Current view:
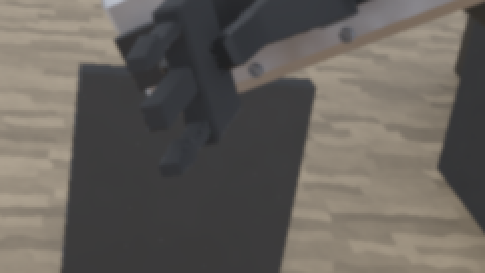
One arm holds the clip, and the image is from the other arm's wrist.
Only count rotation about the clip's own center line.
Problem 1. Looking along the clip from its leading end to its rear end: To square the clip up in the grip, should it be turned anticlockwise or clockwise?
anticlockwise

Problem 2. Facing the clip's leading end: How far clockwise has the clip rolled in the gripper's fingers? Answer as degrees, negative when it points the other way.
13.2

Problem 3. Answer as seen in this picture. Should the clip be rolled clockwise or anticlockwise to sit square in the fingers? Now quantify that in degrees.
13.2° anticlockwise

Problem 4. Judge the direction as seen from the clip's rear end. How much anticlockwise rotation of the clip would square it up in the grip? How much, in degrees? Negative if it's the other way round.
-13.2
